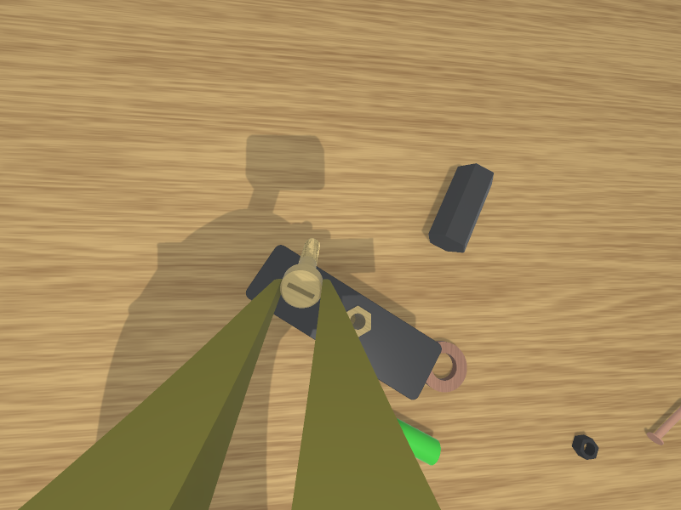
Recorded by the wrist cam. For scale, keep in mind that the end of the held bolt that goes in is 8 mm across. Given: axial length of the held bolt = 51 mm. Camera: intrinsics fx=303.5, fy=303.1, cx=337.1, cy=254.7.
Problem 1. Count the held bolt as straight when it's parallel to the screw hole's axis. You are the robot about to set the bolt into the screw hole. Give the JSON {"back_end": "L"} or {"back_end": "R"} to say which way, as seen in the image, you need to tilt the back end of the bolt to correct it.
{"back_end": "R"}
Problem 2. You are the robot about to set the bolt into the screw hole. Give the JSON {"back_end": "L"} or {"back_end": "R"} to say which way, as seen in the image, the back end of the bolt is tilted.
{"back_end": "L"}
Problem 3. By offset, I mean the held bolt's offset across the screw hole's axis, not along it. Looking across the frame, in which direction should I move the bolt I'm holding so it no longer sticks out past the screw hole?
To the right.
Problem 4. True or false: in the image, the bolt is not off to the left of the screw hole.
False
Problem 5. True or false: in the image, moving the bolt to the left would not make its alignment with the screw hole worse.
False
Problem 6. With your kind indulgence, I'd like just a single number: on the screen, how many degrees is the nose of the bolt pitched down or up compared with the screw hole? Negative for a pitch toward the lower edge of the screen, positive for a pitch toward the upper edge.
+30°
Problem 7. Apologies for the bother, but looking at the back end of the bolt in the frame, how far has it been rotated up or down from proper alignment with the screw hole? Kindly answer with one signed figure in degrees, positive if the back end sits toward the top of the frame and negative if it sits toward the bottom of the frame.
-30°
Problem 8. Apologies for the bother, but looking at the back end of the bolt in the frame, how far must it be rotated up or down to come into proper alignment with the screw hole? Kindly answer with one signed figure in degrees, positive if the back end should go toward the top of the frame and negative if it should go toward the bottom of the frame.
+30°
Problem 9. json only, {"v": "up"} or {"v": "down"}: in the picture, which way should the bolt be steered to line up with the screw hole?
{"v": "down"}
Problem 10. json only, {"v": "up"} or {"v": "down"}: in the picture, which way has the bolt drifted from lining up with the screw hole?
{"v": "up"}
